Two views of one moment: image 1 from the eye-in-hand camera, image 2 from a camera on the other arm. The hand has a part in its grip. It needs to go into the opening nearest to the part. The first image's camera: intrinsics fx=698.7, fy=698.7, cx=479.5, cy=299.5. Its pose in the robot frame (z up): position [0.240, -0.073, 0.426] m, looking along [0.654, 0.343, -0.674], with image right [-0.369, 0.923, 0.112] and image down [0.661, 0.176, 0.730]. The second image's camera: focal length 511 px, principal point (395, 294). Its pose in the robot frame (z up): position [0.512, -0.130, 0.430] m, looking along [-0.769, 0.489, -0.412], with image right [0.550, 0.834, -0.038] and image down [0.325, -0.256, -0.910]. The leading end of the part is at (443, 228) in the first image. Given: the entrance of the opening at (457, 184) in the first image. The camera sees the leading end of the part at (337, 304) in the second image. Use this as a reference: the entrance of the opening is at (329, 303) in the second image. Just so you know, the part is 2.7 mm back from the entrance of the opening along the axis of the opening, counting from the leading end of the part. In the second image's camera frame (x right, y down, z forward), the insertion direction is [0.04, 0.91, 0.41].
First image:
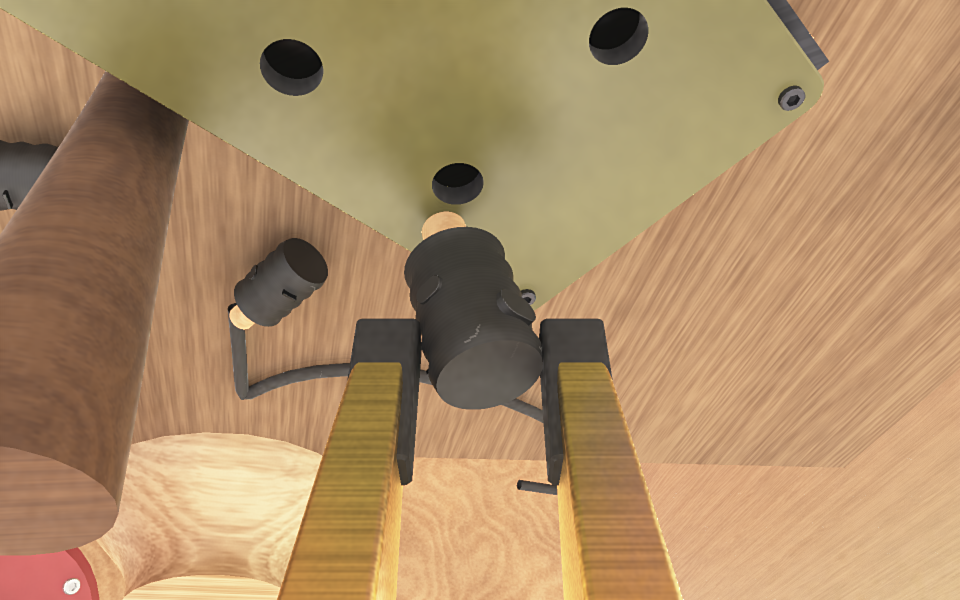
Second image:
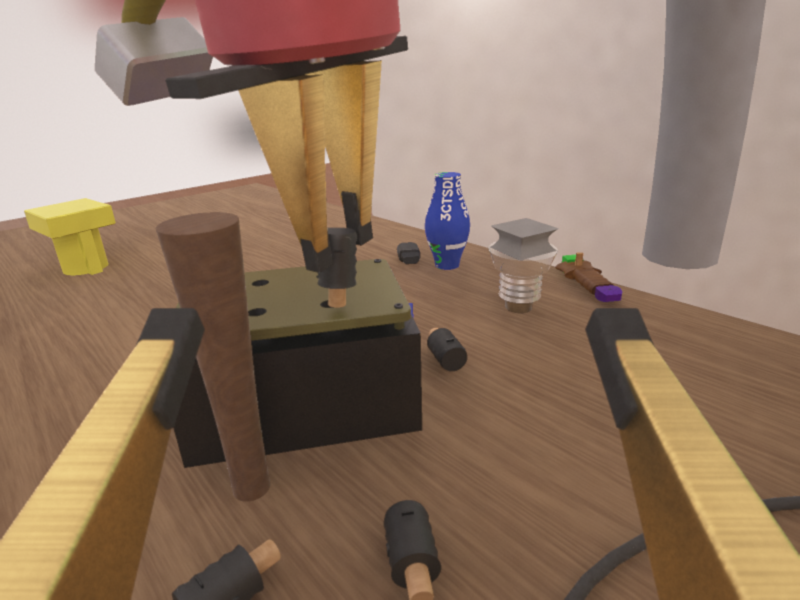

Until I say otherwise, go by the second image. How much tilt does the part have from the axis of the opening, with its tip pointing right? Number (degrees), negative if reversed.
-5.0
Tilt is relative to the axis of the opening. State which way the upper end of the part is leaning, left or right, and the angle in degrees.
Right, 5.0 degrees
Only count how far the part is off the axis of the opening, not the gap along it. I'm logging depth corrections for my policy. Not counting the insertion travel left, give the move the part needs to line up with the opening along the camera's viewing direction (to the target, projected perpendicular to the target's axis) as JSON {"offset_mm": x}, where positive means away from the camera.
{"offset_mm": 7.5}
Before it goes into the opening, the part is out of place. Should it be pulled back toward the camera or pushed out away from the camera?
Pushed out
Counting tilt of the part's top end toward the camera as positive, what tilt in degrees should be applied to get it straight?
5.5°
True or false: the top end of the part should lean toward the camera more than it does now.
True
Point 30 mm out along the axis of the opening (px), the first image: (476, 309)
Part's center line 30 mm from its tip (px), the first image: (482, 353)
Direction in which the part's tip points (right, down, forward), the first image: [-0.24, -0.71, 0.66]
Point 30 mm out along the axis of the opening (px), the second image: (323, 244)
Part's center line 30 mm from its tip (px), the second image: (337, 240)
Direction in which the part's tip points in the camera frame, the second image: [-0.03, 0.95, 0.31]
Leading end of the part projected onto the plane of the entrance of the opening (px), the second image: (337, 309)
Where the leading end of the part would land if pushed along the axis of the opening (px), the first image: (441, 218)
